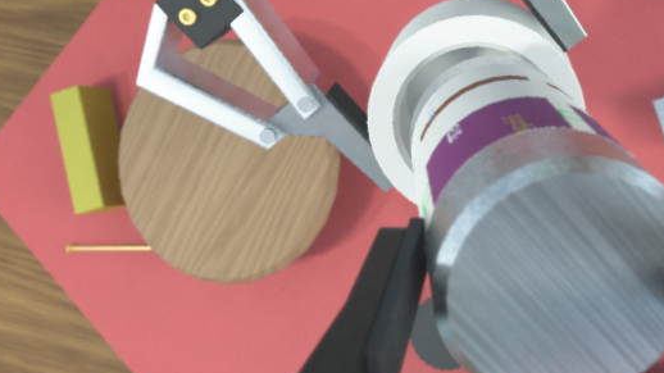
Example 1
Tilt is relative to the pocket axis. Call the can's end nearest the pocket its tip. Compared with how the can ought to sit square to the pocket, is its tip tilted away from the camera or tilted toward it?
Away from the camera
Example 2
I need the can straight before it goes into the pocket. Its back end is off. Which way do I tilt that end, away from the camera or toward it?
Away from the camera.
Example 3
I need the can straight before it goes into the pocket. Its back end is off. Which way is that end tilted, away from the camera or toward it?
Toward the camera.
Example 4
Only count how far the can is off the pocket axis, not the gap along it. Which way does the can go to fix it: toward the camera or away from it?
Away from the camera, 2.0 mm.
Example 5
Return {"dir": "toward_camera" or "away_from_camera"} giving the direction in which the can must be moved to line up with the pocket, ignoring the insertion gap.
{"dir": "away_from_camera"}
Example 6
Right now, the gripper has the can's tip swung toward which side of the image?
Left
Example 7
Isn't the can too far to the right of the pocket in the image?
Yes
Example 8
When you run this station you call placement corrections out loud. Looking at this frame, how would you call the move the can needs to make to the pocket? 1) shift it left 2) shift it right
1
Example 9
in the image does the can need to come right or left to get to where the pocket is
left
